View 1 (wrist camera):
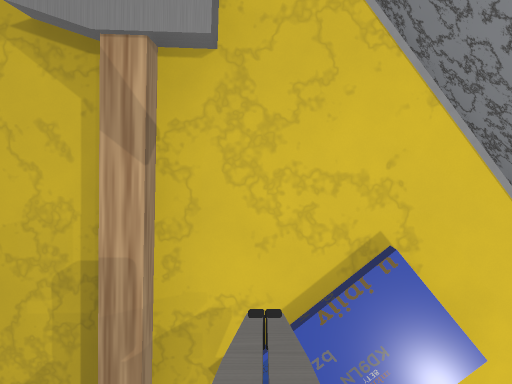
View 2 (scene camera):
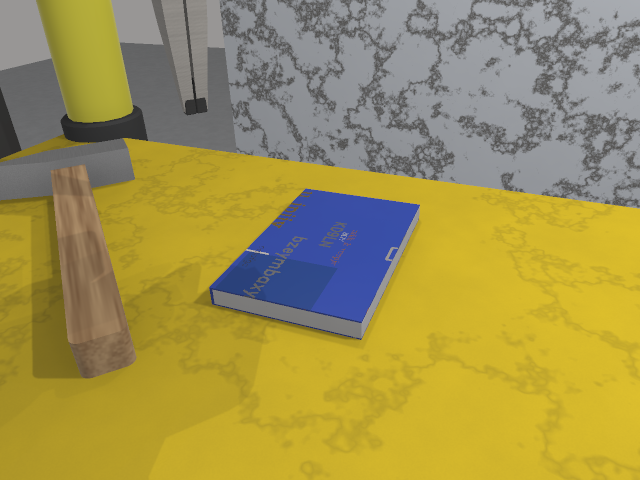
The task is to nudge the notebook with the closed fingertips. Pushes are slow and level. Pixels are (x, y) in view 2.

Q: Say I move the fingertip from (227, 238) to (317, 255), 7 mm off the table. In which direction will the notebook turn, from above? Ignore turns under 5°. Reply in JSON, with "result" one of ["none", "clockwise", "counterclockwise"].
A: {"result": "counterclockwise"}
